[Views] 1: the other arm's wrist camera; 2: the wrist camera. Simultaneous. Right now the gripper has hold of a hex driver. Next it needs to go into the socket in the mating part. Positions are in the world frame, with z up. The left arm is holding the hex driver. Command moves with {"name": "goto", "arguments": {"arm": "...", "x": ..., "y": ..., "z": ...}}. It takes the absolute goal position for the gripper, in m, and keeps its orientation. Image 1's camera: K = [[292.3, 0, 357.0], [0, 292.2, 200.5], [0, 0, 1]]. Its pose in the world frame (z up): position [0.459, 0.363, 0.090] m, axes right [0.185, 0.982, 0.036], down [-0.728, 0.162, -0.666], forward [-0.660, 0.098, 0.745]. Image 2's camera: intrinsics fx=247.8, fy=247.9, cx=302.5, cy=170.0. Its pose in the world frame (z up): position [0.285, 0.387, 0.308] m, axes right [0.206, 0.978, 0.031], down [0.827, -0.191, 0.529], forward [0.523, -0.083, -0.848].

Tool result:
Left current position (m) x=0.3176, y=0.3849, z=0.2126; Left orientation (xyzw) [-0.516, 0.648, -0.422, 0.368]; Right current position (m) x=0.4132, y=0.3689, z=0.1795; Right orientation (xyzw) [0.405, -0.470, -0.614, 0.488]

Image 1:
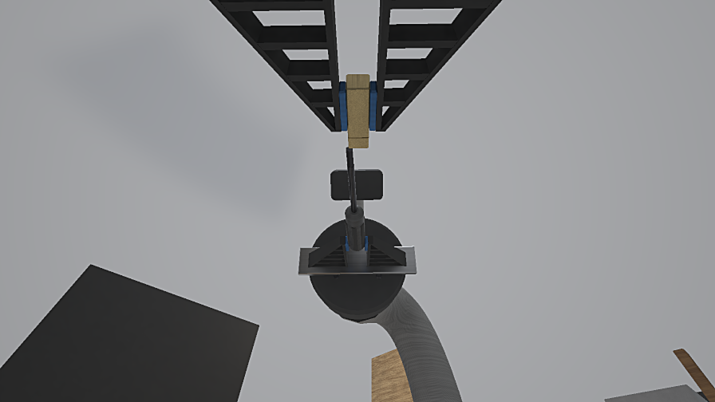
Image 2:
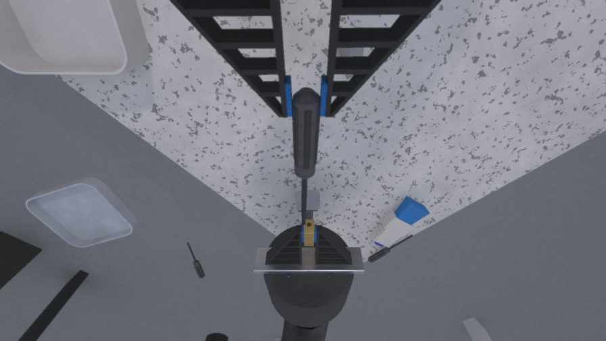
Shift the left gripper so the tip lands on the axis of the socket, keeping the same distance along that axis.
{"name": "goto", "arguments": {"arm": "left", "x": 0.3173, "y": 0.3889, "z": 0.2083}}
